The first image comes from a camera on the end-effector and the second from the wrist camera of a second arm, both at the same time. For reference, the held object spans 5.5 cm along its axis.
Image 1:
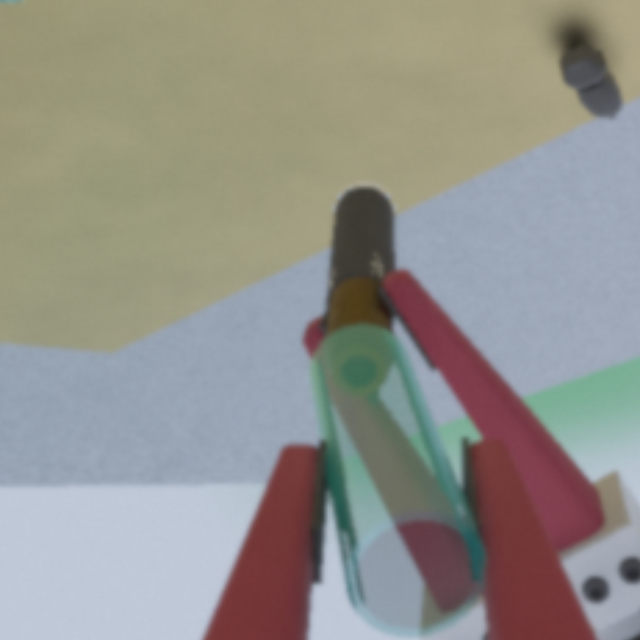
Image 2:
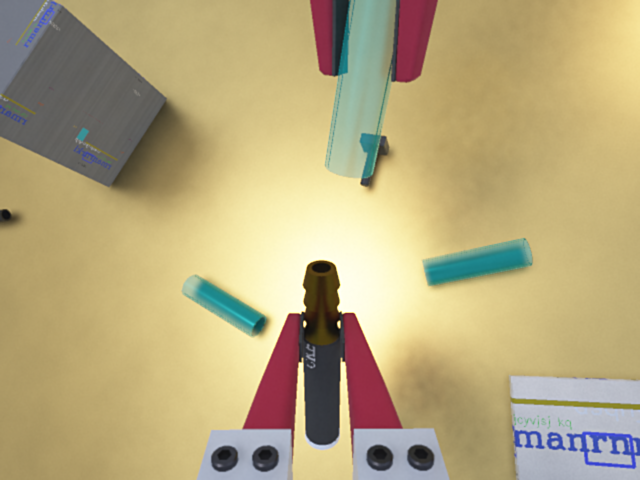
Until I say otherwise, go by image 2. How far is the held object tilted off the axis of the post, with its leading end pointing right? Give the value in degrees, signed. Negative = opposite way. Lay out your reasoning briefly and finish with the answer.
Leading end at (348, 169)
30 mm back along its center line: (366, 68)
If it were straight, that would be at (351, 67)
The difference has a component of 15.8 px right
At about 3.58 px/mm, that's 15.8 / 3.58 = 4.4 mm
Its back end leans asin(4.4 / 30) = 8° that way, so its leading end points left
Answer: -8

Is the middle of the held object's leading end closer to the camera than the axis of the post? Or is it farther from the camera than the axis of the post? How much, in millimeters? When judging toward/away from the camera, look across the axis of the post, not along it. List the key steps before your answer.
Image 2: leading end at (348, 169), post at (321, 267)
Image 1: leading end at (360, 372), post at (359, 371)
Let g be the gap along the axis, d the offset away from image 2's camera, and s the offset to the right in image 2
s ≈ 8.3 mm
In image 2 it looks 30.6 mm out along the axis: 0.84 g + 0.54 d - 0.02 s = 30.6
In image 1 it looks 0.1 mm out along the axis: 0.46 g - 0.74 d - 0.48 s = 0.1
Solving: g = 28.7 mm, d = 12.3 mm
Answer: 12.3 mm farther

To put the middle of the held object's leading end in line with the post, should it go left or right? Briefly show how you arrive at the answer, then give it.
Leading end at (348, 169), post at (321, 267)
Gap along the axis ≈ 28.6 mm
Pushed straight on, it lands at (346, 248)
Its miss has a component of 25.0 px right
Scale that way ≈ 3.02 px/mm
Offset = 25.0 / 3.02 = 8.3 mm
Answer: Left
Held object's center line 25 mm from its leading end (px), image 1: (381, 448)
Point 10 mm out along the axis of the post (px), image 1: (358, 399)
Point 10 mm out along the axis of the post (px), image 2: (321, 240)
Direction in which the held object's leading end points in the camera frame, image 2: [-0.14, 0.87, 0.48]
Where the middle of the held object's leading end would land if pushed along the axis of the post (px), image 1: (362, 293)

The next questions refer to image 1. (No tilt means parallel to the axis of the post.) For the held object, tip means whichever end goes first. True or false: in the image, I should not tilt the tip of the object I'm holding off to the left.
True

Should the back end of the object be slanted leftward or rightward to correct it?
It should be slanted leftward.
